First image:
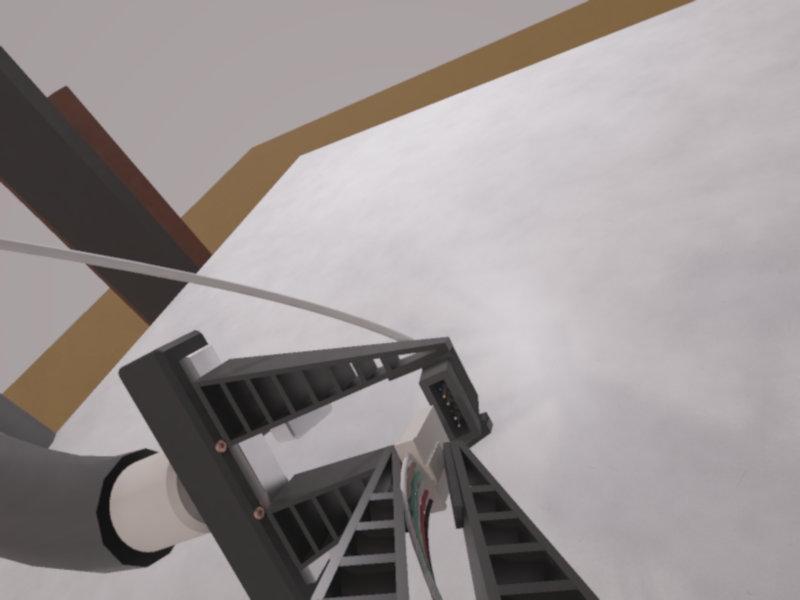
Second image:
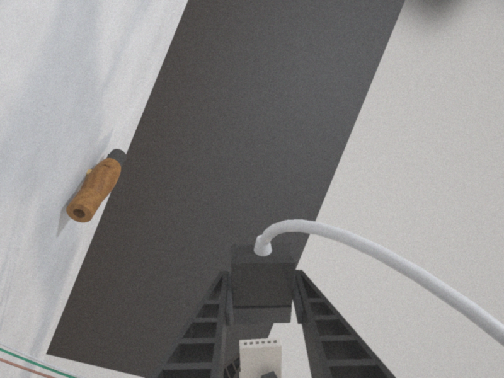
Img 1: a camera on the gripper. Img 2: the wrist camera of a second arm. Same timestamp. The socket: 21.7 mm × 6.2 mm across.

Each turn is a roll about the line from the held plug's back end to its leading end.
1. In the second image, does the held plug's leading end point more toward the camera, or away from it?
toward

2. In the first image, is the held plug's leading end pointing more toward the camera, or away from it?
away

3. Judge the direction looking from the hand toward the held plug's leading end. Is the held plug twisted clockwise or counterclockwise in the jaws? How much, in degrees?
counterclockwise, 22°

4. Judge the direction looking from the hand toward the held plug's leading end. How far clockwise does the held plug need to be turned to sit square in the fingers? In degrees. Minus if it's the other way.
22
